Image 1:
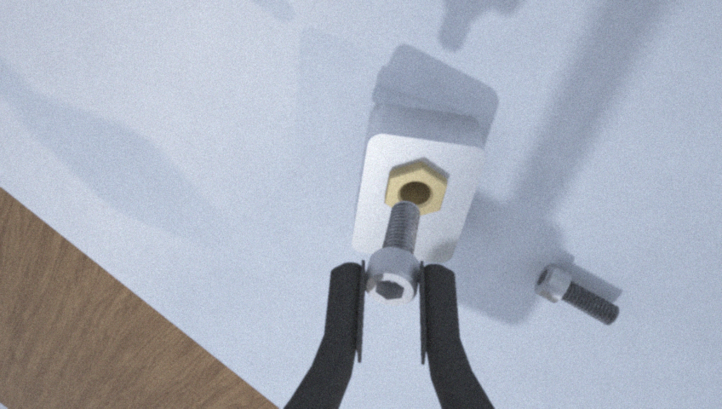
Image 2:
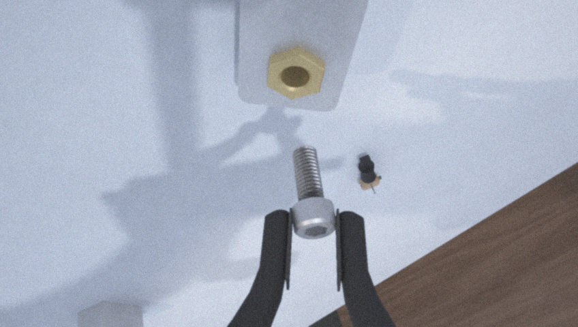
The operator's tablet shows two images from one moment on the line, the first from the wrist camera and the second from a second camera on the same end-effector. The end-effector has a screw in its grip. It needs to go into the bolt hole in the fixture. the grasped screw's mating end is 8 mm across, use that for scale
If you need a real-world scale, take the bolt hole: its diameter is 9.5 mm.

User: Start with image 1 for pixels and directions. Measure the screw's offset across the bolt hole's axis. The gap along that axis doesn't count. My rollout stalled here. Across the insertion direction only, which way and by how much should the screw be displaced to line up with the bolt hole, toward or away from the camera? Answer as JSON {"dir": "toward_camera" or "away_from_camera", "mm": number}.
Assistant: {"dir": "away_from_camera", "mm": 11.6}
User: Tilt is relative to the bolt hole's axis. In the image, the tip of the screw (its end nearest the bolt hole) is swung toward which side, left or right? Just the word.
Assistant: right
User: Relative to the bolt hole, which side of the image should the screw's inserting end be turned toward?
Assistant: Left
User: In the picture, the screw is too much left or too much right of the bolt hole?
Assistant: Too much left
